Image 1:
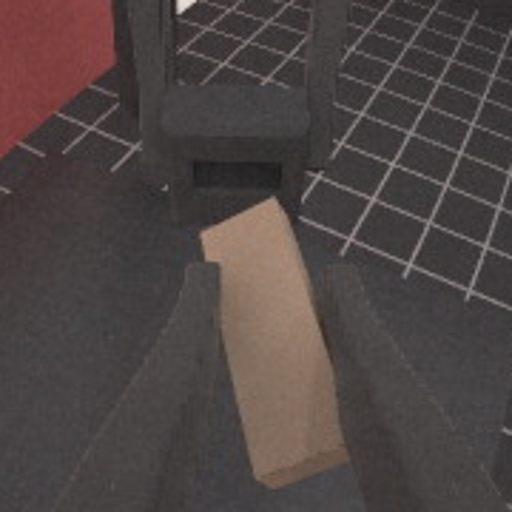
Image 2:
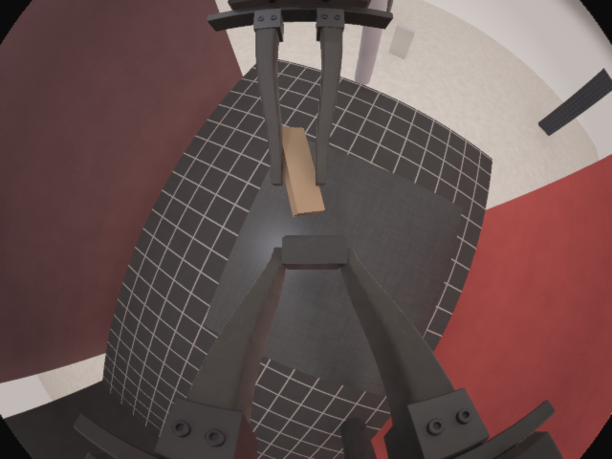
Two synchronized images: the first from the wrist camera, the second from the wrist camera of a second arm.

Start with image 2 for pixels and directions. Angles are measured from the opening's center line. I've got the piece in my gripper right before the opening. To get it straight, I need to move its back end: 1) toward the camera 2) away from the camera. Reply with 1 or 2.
2
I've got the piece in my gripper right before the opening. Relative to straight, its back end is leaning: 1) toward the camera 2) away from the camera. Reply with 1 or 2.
1
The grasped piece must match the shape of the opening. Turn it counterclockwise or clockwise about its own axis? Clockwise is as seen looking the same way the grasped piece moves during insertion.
clockwise
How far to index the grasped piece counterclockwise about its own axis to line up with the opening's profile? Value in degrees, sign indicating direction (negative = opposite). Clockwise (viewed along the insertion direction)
-25.7
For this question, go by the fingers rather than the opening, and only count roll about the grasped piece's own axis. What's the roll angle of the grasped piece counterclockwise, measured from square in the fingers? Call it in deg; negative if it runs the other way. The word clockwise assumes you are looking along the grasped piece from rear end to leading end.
+26.7
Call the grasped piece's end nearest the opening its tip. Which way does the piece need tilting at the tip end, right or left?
Left
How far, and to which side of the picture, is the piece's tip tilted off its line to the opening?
12.6° to the right
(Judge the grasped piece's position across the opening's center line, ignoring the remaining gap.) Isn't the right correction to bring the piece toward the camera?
No
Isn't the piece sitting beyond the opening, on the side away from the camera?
No
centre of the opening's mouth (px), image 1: (237, 178)
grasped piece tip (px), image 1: (243, 223)
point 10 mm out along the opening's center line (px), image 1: (235, 210)
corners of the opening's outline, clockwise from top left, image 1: (192, 163), (282, 166), (280, 193), (194, 191)
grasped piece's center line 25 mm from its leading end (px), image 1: (267, 308)
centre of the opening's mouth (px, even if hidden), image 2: (312, 240)
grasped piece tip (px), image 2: (309, 213)
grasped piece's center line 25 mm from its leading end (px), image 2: (300, 176)
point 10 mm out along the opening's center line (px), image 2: (312, 225)
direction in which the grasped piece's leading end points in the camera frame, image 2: [0.22, 0.97, -0.10]
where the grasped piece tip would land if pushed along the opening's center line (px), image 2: (309, 239)
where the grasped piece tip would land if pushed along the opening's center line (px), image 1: (245, 169)
